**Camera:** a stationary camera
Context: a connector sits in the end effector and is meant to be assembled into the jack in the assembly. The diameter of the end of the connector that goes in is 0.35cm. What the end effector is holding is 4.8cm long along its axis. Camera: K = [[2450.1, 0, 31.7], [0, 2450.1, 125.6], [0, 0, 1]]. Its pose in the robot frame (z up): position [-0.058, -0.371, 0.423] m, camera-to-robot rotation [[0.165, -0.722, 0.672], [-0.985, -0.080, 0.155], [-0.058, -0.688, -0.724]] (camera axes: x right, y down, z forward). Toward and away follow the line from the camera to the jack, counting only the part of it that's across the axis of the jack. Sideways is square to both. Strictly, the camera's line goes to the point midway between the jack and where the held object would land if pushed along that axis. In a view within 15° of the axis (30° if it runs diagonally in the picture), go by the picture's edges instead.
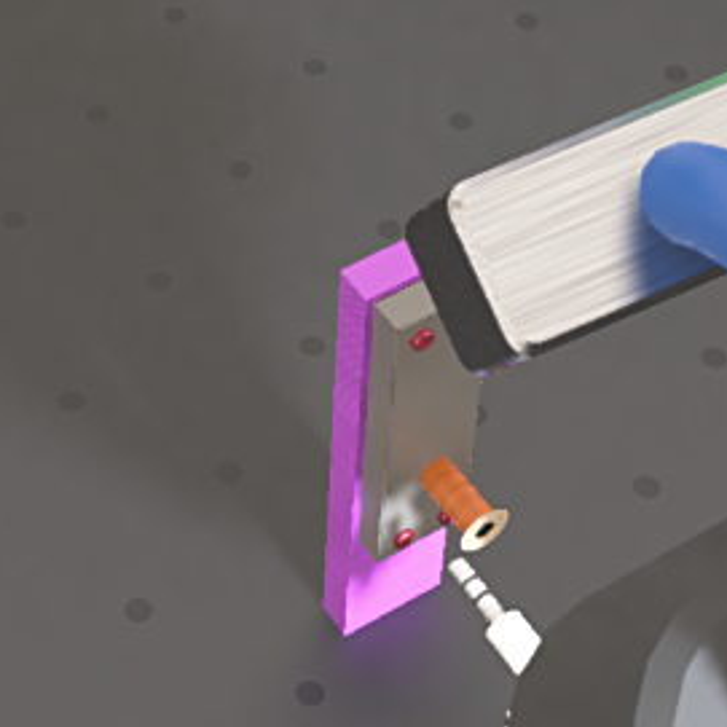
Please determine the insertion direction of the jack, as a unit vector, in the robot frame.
[0.77, 0.63, 0.00]
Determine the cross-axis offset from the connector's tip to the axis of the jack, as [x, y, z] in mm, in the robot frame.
[5.2, -6.4, 0.9]
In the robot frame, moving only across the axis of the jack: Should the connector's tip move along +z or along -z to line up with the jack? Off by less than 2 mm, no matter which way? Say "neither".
neither
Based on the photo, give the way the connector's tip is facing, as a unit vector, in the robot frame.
[0.77, 0.63, 0.09]
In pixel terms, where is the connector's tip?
(454, 562)
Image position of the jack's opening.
(484, 529)
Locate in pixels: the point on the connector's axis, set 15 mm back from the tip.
(506, 628)
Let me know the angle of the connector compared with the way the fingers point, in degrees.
63 degrees
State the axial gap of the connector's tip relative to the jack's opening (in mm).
2.3 mm
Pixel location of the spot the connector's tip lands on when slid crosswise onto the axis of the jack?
(492, 538)
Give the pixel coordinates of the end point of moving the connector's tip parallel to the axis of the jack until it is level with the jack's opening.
(446, 553)
